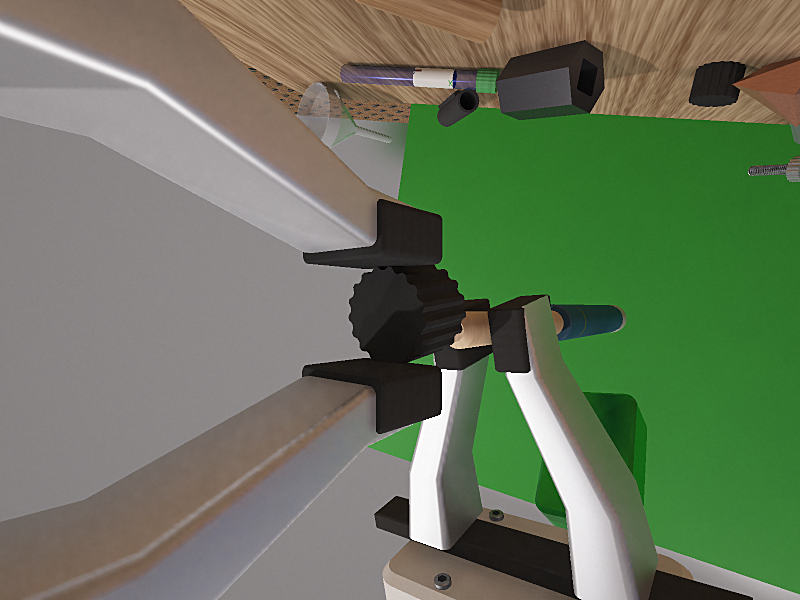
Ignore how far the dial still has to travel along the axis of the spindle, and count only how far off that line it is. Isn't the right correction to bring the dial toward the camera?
No

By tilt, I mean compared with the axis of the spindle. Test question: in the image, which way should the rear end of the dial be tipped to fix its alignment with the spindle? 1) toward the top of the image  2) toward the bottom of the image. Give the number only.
1

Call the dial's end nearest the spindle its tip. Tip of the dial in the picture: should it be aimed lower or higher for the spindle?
lower

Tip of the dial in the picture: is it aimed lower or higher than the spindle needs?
higher

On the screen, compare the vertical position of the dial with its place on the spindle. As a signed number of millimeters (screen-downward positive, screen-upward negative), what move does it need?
+5.3 mm

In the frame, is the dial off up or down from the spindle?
up
